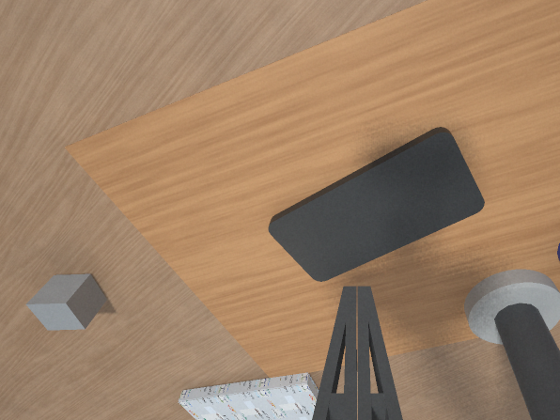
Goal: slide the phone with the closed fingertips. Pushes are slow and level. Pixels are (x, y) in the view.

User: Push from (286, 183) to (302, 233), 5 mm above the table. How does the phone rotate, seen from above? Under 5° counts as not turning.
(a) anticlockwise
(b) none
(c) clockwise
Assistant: a
